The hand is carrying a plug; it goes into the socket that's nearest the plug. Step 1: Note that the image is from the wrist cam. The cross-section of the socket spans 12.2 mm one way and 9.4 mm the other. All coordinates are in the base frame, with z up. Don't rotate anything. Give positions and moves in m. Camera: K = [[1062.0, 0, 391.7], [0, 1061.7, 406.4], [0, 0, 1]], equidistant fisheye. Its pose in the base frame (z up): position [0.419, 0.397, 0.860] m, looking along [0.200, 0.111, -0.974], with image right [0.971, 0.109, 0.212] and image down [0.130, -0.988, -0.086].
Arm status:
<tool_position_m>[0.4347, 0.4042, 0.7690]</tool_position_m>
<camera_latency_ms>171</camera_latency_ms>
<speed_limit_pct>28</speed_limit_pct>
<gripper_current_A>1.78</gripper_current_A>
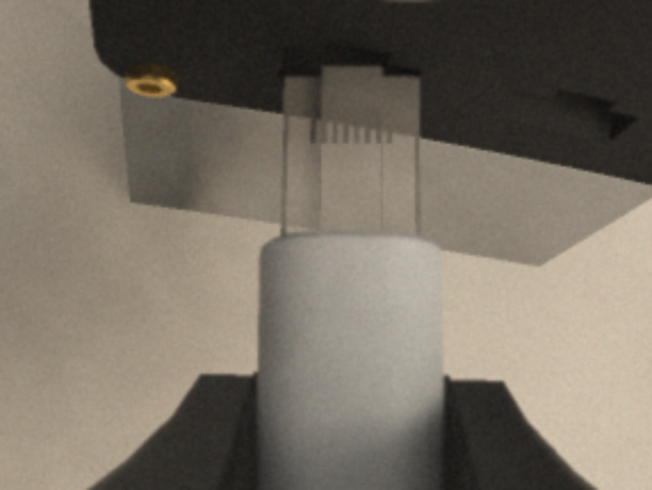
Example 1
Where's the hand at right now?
[0.4347, 0.4042, 0.7690]
